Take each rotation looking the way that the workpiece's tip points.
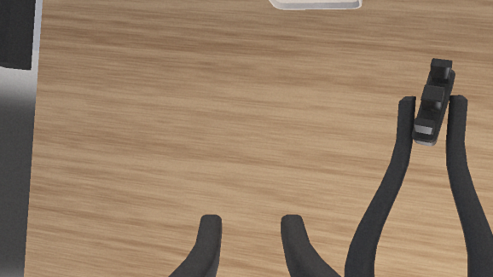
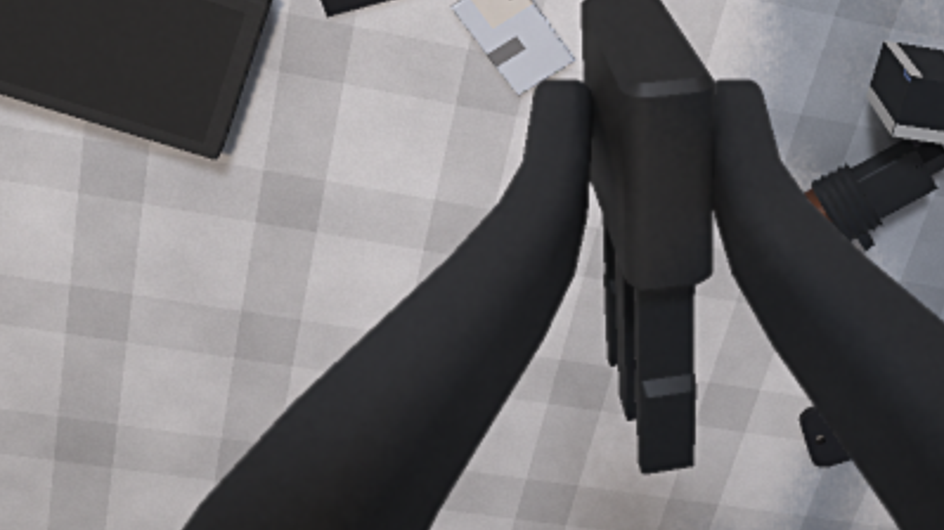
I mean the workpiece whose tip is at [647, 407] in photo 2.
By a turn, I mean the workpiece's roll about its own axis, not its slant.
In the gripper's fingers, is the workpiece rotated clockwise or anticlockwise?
Anticlockwise
